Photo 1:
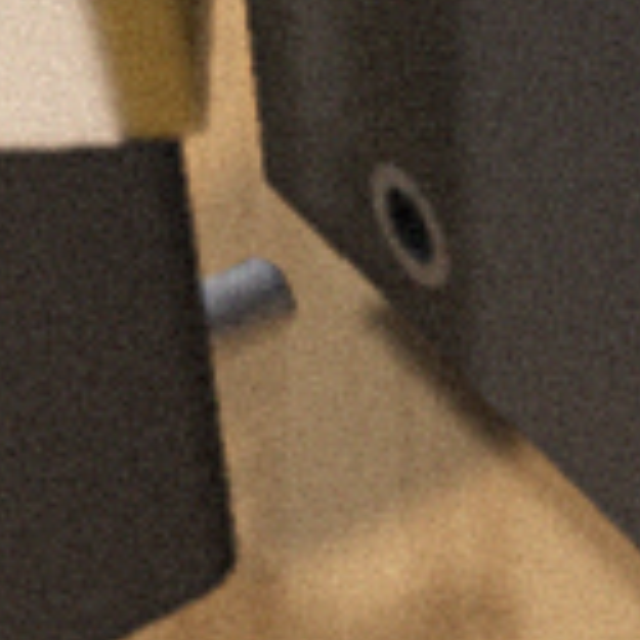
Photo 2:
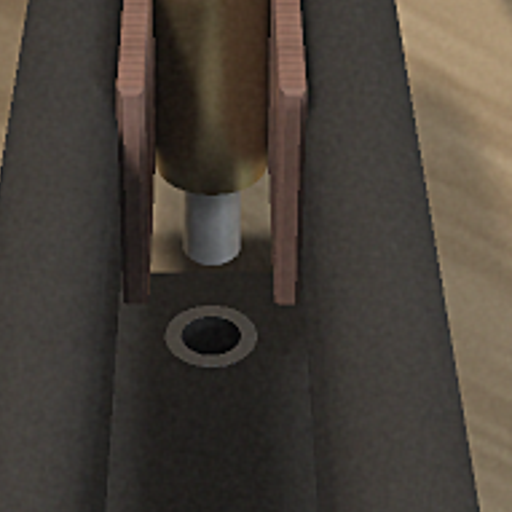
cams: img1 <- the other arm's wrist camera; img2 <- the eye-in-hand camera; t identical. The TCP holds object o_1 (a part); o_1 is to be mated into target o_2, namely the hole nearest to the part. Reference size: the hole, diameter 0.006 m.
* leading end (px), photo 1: [280, 288]
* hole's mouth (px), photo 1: [410, 226]
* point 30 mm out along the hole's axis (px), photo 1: [24, 413]
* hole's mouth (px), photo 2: [211, 335]
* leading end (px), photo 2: [211, 253]
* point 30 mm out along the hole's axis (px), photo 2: [209, 86]
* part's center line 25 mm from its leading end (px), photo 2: [211, 35]
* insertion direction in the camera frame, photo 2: [0.00, 0.86, 0.51]
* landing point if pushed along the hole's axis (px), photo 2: [212, 335]
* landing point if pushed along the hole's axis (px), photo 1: [409, 226]
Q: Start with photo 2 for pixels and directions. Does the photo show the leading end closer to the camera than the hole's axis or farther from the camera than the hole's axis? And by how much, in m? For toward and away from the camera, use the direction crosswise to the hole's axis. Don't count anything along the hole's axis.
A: farther, 0.0001 m
